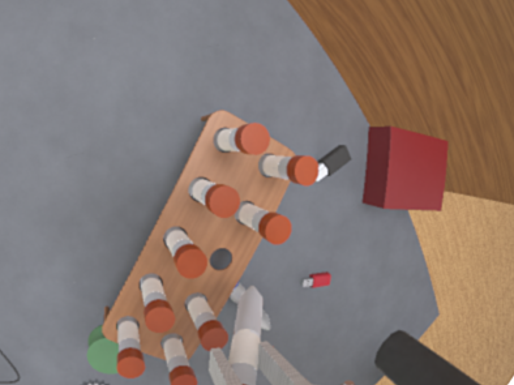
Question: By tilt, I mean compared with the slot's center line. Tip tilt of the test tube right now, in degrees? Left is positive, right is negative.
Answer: -23°
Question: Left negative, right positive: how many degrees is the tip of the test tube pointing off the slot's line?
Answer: 23°
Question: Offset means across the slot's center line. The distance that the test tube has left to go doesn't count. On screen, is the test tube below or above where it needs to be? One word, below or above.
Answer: below
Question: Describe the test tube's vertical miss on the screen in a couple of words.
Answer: Too far down
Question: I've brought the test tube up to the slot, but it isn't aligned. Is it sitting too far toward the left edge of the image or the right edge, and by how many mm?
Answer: The right edge, 10.3 mm
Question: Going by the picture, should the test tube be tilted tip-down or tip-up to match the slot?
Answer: tip-down
